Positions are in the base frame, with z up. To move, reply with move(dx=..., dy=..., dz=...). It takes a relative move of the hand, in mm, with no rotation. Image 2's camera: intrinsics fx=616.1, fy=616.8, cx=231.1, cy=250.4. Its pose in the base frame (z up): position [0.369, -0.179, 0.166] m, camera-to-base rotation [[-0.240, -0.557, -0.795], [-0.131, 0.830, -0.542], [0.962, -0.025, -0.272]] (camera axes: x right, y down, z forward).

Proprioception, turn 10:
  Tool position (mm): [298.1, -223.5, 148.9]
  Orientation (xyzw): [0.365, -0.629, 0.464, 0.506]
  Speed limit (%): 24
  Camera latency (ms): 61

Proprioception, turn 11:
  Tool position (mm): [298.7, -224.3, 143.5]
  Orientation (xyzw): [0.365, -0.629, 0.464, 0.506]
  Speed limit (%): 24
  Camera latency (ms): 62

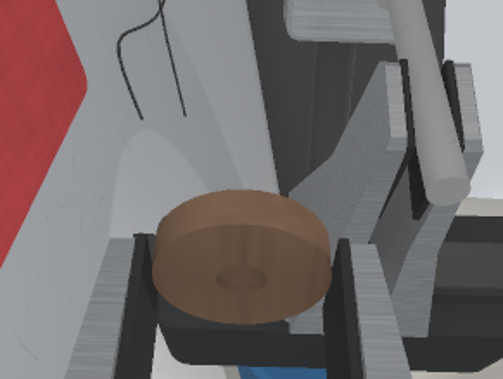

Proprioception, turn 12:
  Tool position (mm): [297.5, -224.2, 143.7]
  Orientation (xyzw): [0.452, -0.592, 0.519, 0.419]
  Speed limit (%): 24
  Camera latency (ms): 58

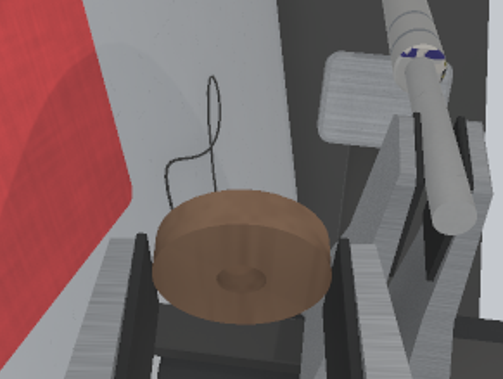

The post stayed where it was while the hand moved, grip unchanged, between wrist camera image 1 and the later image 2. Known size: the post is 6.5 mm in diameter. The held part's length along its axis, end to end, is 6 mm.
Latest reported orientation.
[0.452, -0.592, 0.519, 0.419]
